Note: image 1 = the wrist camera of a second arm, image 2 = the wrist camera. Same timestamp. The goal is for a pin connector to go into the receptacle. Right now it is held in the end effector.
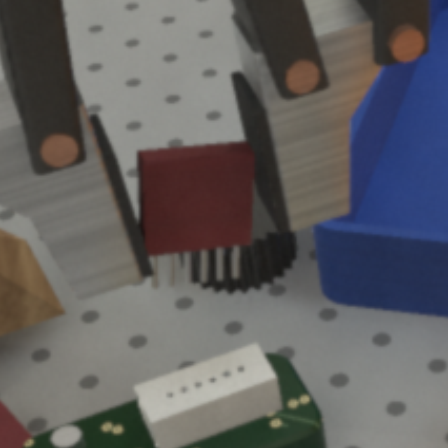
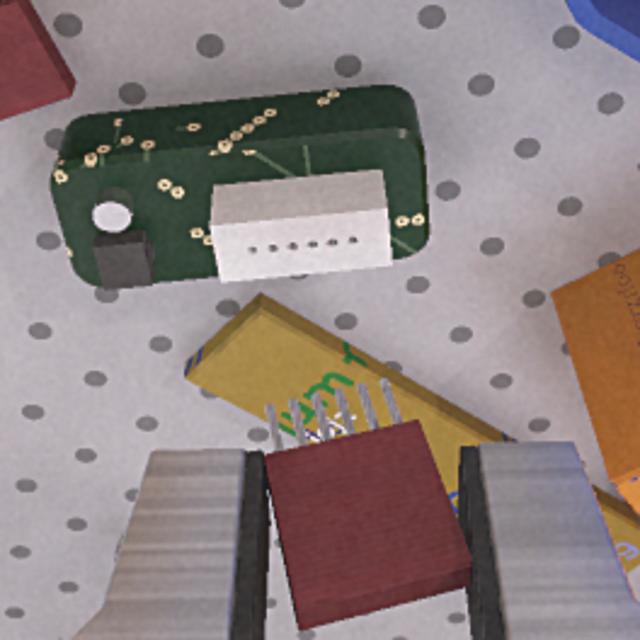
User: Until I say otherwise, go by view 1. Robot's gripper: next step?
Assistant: Swing the pin connector's rear end 11° left, pivoting on its tip. Turn it 3° counterclockwise, as seen from its rear end. Shift the pin connector 2.3 mm left and 0.8 mm away from the camera. Then guide it straight in.
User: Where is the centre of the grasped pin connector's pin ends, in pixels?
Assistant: (195, 281)
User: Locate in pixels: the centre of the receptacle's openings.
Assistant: (205, 381)
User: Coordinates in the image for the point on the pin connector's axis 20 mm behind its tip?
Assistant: (196, 168)
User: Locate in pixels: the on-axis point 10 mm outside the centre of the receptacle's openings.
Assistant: (194, 338)
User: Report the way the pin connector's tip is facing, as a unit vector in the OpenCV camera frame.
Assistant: [-0.14, 0.71, 0.69]
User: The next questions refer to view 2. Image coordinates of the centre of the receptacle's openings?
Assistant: (302, 246)
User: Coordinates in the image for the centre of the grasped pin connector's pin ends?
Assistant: (327, 393)
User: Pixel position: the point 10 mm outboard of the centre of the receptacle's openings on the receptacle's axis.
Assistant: (304, 305)
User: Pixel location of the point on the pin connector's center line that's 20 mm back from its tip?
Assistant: (378, 568)
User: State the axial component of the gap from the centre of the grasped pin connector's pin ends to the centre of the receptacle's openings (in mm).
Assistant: 21.9 mm
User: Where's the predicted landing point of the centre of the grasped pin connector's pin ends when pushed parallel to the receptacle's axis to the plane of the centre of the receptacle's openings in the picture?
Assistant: (320, 251)
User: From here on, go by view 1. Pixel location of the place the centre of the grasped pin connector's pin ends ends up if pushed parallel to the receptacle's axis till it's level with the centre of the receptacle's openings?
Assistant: (219, 381)
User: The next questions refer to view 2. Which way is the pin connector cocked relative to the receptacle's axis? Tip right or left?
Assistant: Left
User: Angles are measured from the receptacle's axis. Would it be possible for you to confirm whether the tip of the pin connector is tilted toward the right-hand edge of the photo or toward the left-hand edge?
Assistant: It is tilted toward the left-hand edge.
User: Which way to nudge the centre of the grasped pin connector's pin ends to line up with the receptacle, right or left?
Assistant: Left
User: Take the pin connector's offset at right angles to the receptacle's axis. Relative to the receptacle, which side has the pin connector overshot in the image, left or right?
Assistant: Right
